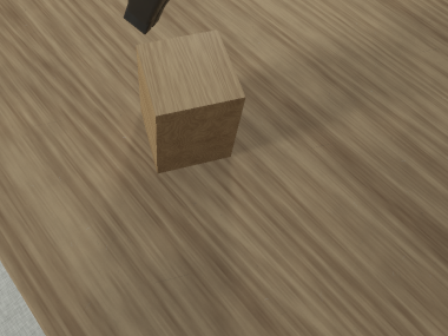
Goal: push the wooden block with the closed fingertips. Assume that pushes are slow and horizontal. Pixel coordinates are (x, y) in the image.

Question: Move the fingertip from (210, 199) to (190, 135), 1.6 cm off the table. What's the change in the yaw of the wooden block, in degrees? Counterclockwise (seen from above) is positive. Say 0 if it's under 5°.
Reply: 0
